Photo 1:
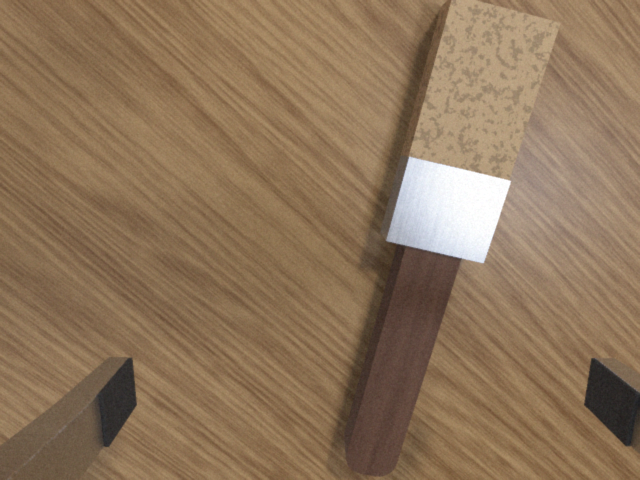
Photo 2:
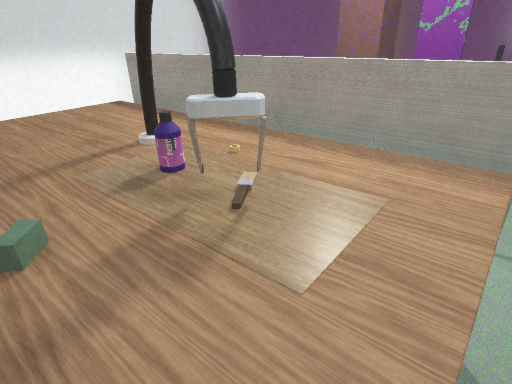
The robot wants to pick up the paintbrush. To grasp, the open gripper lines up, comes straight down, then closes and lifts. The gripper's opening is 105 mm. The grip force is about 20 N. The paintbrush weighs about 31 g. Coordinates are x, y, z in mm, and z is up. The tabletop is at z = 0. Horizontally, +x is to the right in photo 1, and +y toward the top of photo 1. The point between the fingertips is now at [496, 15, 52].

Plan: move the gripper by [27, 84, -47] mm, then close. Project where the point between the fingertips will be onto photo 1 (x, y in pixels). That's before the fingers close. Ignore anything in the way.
[444, 36]

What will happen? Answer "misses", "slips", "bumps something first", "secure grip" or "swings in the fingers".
secure grip

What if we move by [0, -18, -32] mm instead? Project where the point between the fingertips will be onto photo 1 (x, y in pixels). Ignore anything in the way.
[350, 379]
